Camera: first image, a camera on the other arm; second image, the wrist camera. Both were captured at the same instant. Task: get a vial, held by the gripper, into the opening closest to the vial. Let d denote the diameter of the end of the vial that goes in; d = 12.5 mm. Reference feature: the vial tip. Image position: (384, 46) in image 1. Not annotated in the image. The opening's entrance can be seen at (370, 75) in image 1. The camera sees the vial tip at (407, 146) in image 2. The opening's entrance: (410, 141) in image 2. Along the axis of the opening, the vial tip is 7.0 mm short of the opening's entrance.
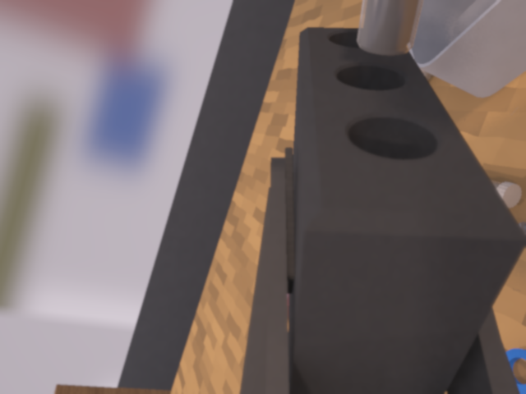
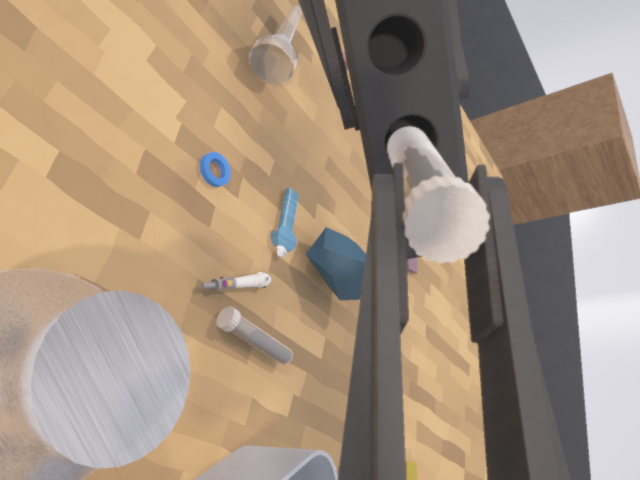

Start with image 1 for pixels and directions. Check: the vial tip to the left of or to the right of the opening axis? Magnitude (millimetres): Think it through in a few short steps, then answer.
Leading end at (384, 46), opening at (370, 75)
Gap along the axis ≈ 7.0 mm
Pushed straight in, it lands at (378, 76)
Its miss has a component of 7.8 px right
Scale that way ≈ 4.26 px/mm
Offset = 7.8 / 4.26 = 1.8 mm
=> Right, 1.8 mm

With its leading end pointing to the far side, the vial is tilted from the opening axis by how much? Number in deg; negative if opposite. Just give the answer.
0

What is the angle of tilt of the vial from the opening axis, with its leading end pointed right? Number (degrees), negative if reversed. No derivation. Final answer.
0

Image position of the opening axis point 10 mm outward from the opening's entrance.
(378, 32)

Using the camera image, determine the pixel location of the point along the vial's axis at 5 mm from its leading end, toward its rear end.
(388, 23)

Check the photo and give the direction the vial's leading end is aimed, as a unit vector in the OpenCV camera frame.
[-0.01, 0.78, 0.62]

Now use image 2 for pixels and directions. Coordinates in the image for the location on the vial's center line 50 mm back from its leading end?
(434, 199)

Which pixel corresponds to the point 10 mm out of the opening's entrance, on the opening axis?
(415, 149)

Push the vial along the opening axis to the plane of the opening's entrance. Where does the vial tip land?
(405, 141)
